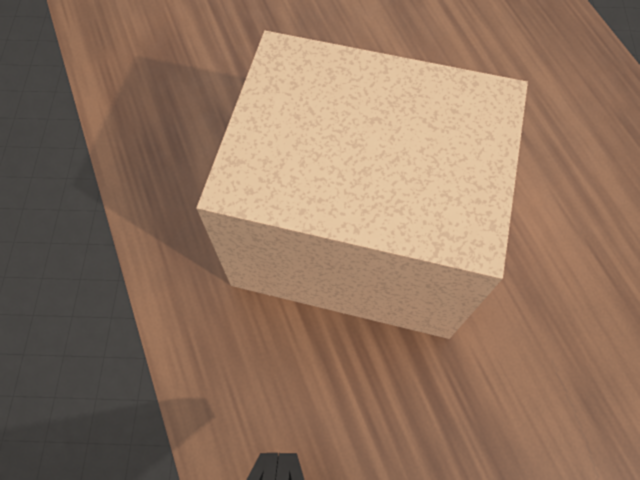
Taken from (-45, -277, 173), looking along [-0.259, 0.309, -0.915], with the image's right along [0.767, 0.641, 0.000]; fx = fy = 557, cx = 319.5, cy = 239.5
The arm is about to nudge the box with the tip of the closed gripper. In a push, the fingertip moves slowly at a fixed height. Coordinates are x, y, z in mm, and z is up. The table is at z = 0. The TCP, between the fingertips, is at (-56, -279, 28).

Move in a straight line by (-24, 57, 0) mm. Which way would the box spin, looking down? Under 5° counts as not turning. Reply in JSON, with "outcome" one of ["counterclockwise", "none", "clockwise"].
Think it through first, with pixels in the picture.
The push goes from (278, 460) to (348, 237).
In the picture, it goes mostly up.
The center of mass is at (363, 194).
The push's line passes through the center of mass.
Pushing up, through the center of mass, slides it with almost no turn.
Answer: {"outcome": "none"}

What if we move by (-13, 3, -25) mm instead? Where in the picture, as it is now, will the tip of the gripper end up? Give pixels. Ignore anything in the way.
(258, 423)

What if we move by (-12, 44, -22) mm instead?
(348, 318)

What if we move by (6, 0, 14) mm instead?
(295, 477)

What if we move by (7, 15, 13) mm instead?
(343, 423)
